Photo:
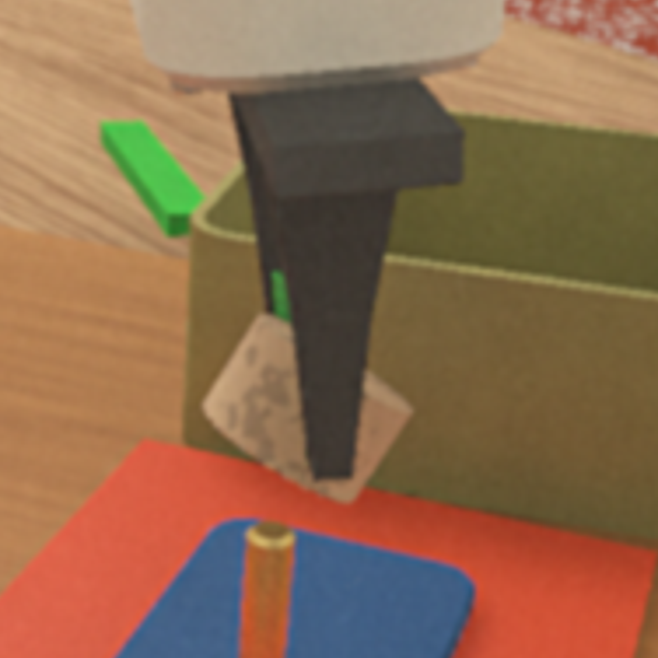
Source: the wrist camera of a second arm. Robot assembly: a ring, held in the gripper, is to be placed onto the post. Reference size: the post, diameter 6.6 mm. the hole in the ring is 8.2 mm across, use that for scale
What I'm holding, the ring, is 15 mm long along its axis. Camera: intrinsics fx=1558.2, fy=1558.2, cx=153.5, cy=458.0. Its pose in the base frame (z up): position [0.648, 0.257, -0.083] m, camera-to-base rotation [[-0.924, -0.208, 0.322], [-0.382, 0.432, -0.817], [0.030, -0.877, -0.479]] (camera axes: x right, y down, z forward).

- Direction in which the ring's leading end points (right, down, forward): [-0.51, 0.82, 0.24]
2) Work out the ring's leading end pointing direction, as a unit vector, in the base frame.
[0.38, 0.36, -0.85]
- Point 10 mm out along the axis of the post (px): (276, 465)
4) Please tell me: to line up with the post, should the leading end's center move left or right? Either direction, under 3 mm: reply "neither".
neither
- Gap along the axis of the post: 8.6 mm
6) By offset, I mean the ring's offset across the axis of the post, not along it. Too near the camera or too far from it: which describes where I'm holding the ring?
Too far from it.
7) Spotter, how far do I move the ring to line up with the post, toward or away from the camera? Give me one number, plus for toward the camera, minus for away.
+6.2 mm
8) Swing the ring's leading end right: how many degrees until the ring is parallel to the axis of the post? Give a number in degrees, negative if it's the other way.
28
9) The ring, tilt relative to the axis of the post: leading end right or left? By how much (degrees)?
Left, 28°
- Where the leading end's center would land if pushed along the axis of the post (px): (273, 506)
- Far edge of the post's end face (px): (272, 520)
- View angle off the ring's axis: 79°
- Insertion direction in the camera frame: [-0.03, 0.88, 0.48]
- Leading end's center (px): (277, 452)
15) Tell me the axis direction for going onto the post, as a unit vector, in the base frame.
[0.00, 0.00, -1.00]
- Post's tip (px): (271, 529)
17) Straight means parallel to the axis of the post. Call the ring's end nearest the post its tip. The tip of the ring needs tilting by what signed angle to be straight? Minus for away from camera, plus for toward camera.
-16°
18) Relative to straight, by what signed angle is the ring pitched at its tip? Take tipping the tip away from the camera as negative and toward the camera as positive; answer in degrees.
+16°
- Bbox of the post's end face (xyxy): [253, 520, 289, 539]
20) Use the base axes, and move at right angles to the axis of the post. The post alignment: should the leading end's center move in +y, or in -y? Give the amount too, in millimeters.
+y, 6.0 mm
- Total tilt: 32°
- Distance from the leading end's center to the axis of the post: 6.2 mm
